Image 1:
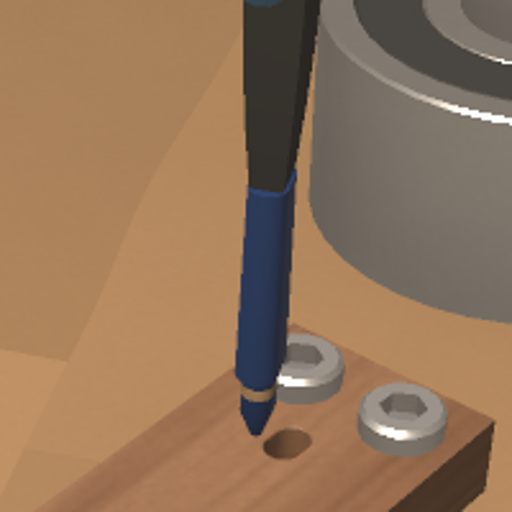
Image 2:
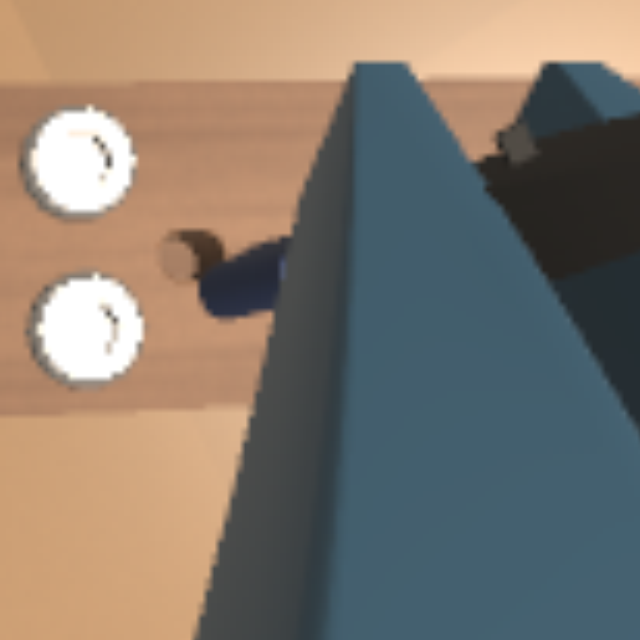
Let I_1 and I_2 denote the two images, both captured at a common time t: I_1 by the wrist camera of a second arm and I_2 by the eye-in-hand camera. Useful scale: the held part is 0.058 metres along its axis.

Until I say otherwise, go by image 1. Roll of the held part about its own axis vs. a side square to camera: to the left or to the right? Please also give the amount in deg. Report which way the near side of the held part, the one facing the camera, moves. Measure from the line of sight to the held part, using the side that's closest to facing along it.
left, 11°
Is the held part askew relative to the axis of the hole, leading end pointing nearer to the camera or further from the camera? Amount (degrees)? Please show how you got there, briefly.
If it were straight, the held part would be seen about 53° from end-on
It's seen about 55° from end-on
Its back end leans 55 - 53 = 2° further from the camera, so its leading end points nearer to the camera
Answer: nearer, 2°
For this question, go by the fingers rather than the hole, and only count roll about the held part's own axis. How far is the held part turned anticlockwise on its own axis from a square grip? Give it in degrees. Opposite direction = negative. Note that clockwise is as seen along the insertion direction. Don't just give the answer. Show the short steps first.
Across its leading end, its midline runs from [250, 429] to [262, 431]
Square in the fingers, that would run from [251, 427] to [261, 433]
So it's rolled about 25° anticlockwise
Answer: 25
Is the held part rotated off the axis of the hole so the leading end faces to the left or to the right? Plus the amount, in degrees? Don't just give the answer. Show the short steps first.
Leading end at [256, 430]
30 mm back along its center line: [281, 28]
If it were straight, that would be at [269, 36]
The difference has a component of 11.7 px to the right
At about 16.13 px/mm, that's 11.7 / 16.13 = 0.7 mm
Its back end leans asin(0.7 / 30) = 1° that way, so its leading end points to the left
Answer: left, 1°
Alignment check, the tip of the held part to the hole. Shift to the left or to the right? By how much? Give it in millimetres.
right, 2.3 mm
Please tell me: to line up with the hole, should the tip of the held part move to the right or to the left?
right
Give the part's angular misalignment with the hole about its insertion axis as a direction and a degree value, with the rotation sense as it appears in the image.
anticlockwise 25 deg
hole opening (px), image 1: [287, 442]
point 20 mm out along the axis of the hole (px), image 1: [299, 198]
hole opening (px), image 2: [192, 255]
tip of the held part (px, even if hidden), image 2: [218, 287]
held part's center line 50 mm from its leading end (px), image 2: [607, 193]
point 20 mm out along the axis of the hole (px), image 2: [312, 221]
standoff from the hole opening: 0.9 mm
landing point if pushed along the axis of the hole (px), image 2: [213, 288]
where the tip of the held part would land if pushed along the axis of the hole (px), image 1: [256, 440]
